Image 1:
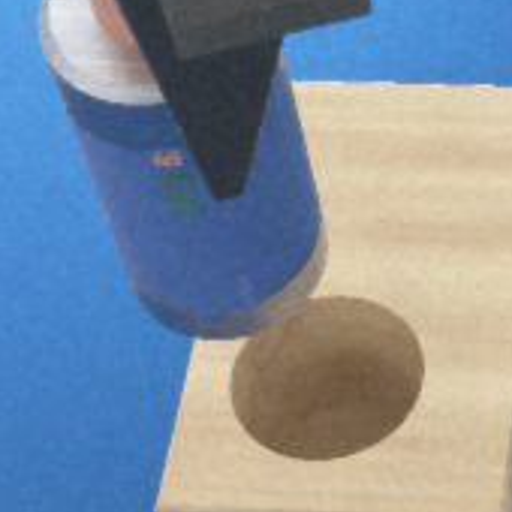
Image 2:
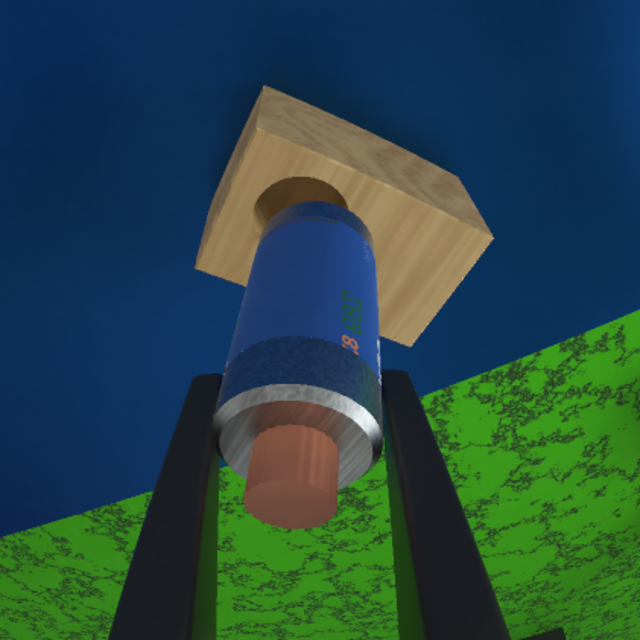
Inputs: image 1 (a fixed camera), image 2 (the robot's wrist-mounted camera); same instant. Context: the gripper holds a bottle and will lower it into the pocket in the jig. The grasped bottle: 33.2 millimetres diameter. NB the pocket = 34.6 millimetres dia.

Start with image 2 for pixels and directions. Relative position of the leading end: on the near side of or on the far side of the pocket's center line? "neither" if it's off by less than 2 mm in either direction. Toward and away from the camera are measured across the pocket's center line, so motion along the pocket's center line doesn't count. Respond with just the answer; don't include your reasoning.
Near side
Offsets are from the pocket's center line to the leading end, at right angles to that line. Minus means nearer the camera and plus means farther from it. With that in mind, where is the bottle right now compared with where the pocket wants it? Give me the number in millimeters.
-10 mm
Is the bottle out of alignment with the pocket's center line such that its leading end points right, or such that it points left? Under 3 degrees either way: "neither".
Right
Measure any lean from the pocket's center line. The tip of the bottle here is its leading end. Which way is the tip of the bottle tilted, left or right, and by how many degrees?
Right, 5 degrees
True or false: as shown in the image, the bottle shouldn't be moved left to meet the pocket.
False
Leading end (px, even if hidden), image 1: [230, 259]
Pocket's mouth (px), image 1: [326, 376]
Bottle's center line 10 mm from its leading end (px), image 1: [220, 227]
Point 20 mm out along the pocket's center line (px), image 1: [308, 311]
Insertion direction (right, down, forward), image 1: [0.08, 0.63, 0.77]
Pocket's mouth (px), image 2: [300, 221]
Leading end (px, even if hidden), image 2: [316, 249]
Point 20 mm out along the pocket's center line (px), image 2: [301, 251]
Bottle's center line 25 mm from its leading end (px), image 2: [311, 301]
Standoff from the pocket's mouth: 35 mm
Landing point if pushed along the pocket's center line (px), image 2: [312, 195]
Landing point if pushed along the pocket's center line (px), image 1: [266, 376]
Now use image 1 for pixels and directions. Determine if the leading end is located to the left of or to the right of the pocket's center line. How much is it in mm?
Left, 10 mm
